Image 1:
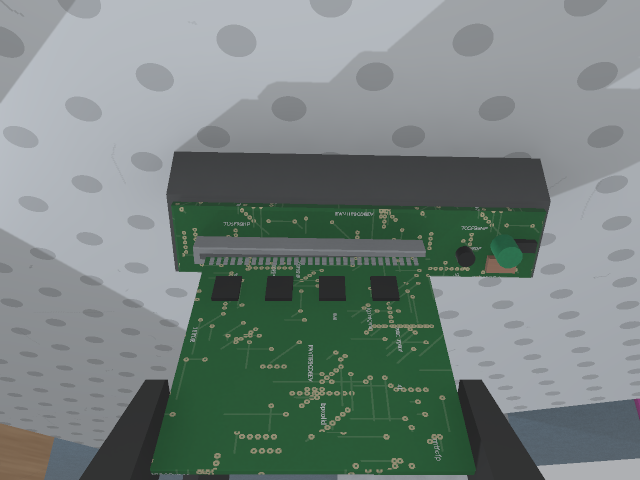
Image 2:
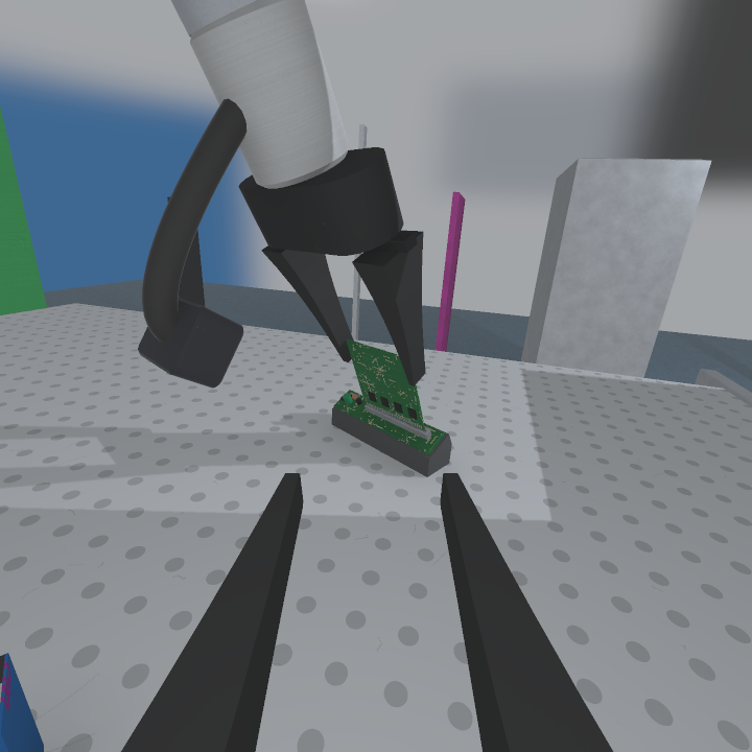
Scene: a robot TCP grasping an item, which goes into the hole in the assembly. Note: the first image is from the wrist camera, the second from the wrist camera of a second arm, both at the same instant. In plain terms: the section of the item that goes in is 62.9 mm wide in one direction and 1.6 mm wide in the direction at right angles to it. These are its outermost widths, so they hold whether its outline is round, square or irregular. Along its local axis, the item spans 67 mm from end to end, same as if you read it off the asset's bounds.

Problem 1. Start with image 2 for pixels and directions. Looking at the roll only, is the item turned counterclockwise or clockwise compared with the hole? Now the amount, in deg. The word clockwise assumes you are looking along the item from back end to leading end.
Counterclockwise, 1°
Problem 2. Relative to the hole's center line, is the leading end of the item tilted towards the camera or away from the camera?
Towards
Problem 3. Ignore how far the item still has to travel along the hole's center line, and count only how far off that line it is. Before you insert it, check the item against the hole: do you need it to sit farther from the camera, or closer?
Closer
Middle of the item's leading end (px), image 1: [315, 258]
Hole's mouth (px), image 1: [309, 258]
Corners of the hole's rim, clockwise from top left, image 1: [202, 253], [416, 257], [415, 262], [202, 259]
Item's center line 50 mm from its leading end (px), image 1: [313, 400]
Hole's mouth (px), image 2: [395, 417]
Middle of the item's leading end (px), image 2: [393, 416]
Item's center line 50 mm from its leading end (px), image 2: [381, 367]
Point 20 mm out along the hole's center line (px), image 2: [388, 400]
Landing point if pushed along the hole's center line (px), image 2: [393, 416]
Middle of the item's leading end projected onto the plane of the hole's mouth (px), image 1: [315, 258]
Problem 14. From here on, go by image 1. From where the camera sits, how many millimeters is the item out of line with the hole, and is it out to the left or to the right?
1.7 mm, to the right
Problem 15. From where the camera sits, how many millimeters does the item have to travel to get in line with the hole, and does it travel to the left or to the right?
1.7 mm, to the left
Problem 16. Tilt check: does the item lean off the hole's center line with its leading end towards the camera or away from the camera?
Towards
